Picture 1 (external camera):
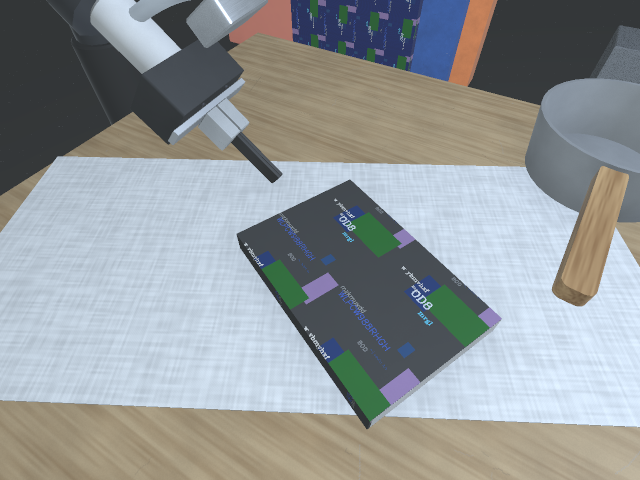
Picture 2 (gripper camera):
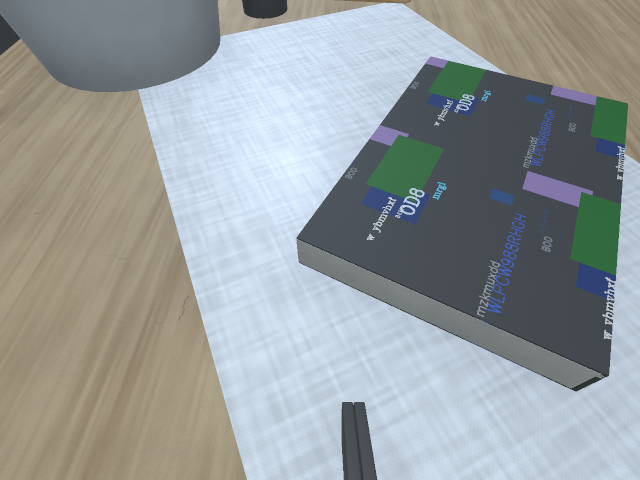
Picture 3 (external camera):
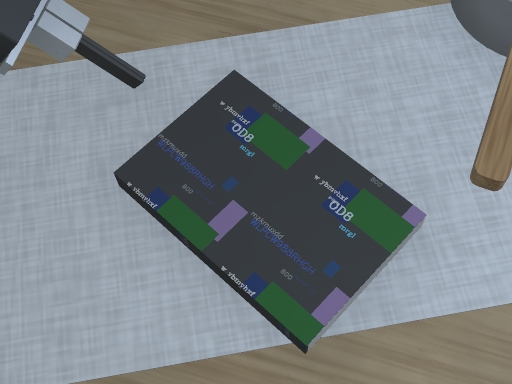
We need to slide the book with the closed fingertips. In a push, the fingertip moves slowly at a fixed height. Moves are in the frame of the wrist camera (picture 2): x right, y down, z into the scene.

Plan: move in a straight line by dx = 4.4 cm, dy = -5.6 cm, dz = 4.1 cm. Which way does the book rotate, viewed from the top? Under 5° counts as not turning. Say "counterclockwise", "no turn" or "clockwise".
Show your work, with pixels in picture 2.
The push goes from (352, 419) to (440, 254).
In picture 2, it goes mostly up.
The center of mass is at (481, 174).
The push's line passes through the center of mass.
Pushing up, through the center of mass, slides it with almost no turn.
Answer: no turn

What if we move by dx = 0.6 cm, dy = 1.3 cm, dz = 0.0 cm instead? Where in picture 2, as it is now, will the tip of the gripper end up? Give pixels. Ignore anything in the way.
(370, 455)

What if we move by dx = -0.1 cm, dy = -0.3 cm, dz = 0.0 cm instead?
(349, 411)
